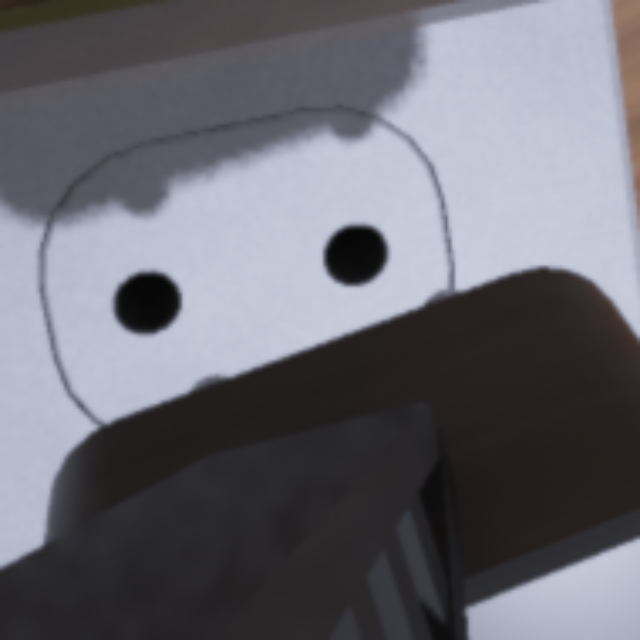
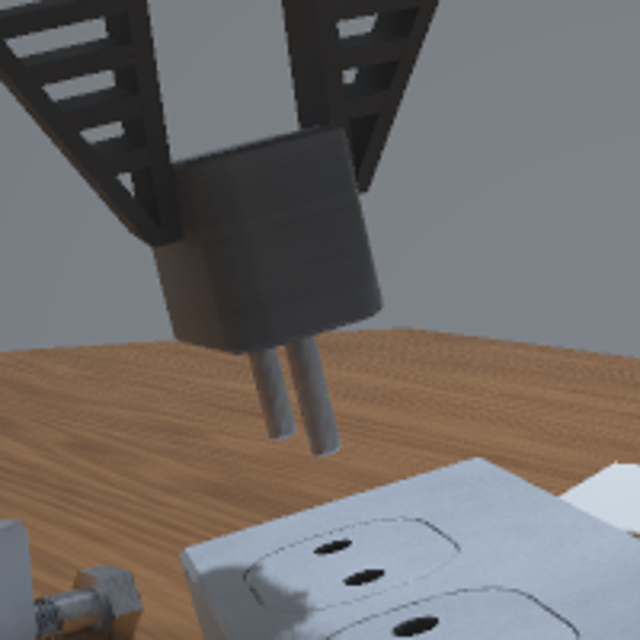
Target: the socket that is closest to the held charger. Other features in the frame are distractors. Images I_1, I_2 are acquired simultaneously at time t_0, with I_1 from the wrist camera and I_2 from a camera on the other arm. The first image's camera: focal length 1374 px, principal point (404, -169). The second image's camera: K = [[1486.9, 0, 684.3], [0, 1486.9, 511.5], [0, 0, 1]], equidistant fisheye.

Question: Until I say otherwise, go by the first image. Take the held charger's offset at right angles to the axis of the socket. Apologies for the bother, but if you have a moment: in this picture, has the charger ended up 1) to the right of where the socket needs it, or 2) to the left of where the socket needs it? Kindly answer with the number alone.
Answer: 1
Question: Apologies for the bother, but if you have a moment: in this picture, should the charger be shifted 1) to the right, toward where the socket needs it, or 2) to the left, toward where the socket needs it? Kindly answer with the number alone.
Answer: 2
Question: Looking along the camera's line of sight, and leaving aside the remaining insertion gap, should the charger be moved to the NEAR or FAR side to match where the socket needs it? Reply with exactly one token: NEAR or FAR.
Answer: FAR
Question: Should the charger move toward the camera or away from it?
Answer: away
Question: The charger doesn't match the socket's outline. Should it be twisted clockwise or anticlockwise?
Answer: clockwise
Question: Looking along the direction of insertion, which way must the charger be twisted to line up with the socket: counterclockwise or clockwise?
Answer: clockwise
